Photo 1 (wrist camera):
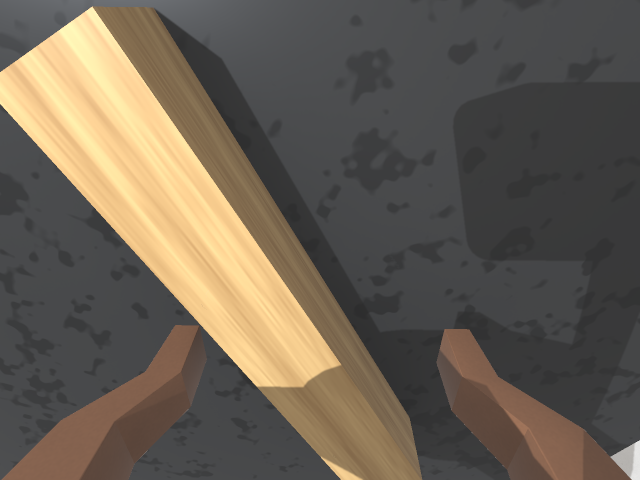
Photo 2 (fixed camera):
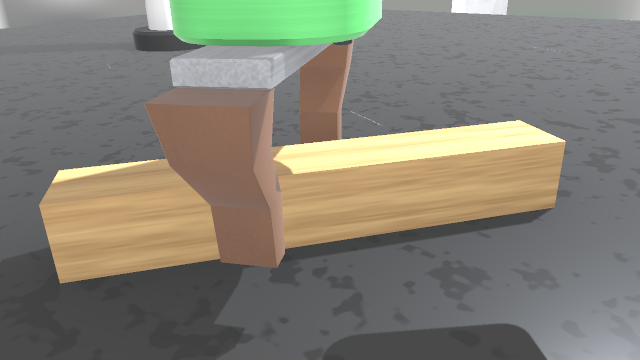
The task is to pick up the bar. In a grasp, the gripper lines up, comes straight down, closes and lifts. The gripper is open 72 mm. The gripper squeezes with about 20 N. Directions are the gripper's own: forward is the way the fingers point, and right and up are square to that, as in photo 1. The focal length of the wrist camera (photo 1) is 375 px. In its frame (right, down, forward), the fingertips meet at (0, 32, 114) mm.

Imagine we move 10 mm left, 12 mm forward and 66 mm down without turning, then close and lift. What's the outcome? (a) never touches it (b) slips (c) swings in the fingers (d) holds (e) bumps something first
e

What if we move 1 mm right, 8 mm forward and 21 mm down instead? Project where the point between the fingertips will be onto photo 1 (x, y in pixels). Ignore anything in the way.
(325, 369)
